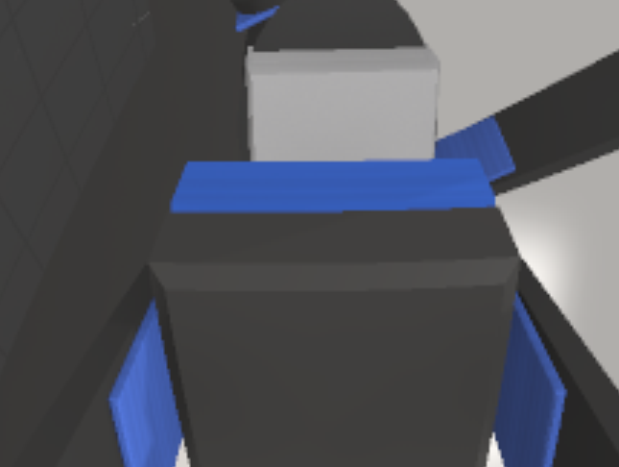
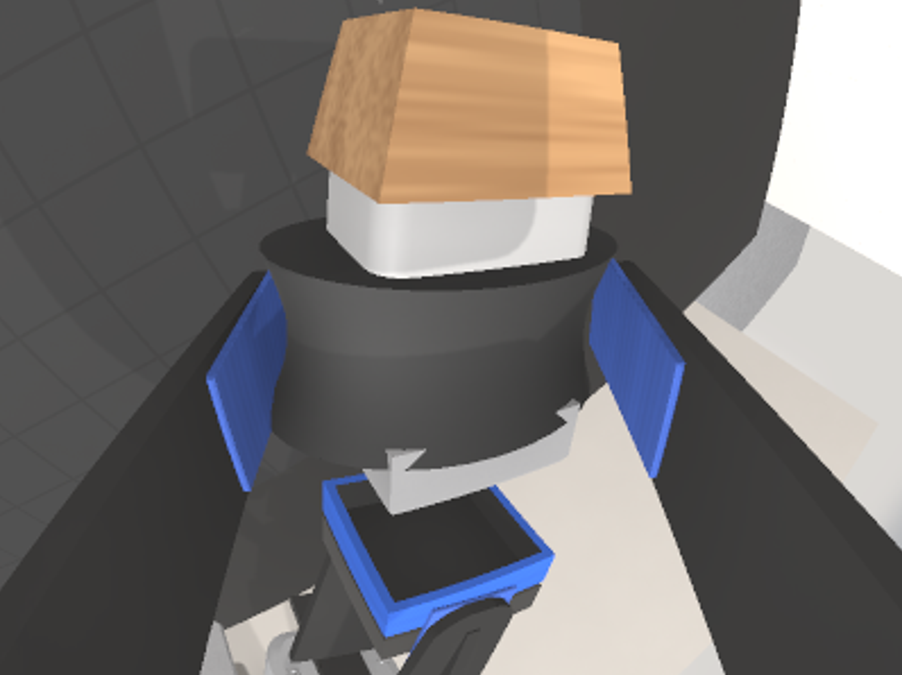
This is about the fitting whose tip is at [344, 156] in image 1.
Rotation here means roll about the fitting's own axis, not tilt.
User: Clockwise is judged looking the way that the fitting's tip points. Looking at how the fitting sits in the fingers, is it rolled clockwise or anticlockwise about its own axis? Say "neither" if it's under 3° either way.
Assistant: anticlockwise
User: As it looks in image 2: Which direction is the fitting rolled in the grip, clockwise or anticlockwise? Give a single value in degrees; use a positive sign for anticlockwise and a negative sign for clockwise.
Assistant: 27
